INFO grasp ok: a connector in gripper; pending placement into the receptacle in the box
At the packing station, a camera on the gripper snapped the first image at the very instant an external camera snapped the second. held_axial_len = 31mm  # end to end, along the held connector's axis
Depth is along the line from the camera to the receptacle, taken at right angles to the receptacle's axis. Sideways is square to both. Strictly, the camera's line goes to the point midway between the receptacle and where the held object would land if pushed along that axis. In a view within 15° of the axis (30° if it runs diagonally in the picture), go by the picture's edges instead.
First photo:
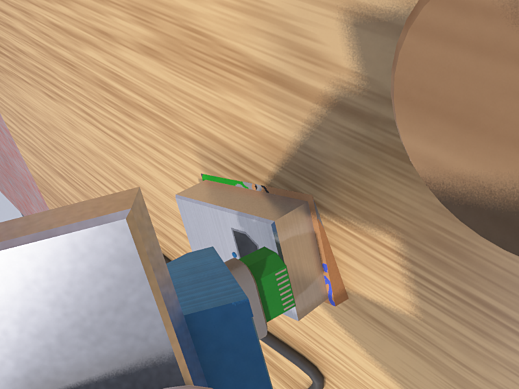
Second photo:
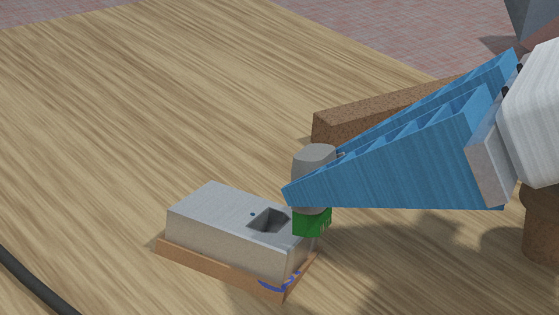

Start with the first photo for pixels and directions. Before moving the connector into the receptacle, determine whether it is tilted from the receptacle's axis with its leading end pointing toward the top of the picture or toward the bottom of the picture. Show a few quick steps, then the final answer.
Leading end at [281, 279]
10 mm back along its center line: [251, 295]
If it were straight, that would be at [255, 298]
The difference has a component of 3.6 px toward the top of the picture
At about 3.77 px/mm, that's 3.6 / 3.77 = 1.0 mm
Its tail end leans asin(1.0 / 10) = 6° that way, so its leading end points toward the bottom of the picture
Answer: Down
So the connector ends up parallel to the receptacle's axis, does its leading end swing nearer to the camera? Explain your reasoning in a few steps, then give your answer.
If it were straight, the connector would be seen about 60° from end-on
It's seen about 67° from end-on
Its tail end leans 67 - 60 = 7° further from the camera, so its leading end points nearer to the camera
Answer: No
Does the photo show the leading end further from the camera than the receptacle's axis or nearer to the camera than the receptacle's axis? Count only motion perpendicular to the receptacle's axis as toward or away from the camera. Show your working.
The first photo: leading end at [281, 279], receptacle at [250, 260]
The second photo: leading end at [313, 228], receptacle at [270, 221]
Let g be the gap along the axis, d the offset away from the first photo's camera, and s the offset downward in the first photo
s ≈ 9.6 mm
In the first photo it looks -4.5 mm out along the axis: 0.88 g + 0.48 d - 0.02 s = -4.5
In the second photo it looks 16.8 mm across the axis (right is positive): -0.98 d + 0.2 s = 16.8
Solving: g = 3.4 mm, d = -15.2 mm
Answer: Nearer
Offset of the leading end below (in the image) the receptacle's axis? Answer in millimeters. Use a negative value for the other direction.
9.6
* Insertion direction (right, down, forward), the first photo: [0.74, -0.40, 0.55]
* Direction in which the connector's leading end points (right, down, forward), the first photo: [0.83, -0.36, 0.42]
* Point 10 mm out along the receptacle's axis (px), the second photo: [274, 198]
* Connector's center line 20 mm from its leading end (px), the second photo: [314, 179]
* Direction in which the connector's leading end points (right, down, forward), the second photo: [0.00, 0.94, 0.34]
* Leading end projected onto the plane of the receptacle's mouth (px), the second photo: [312, 235]
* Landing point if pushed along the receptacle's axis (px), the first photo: [290, 274]
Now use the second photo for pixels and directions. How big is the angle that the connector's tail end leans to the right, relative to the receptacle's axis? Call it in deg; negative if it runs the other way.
-8
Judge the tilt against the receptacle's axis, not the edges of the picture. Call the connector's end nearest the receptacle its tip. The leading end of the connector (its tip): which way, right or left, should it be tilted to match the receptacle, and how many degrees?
Left, 8°
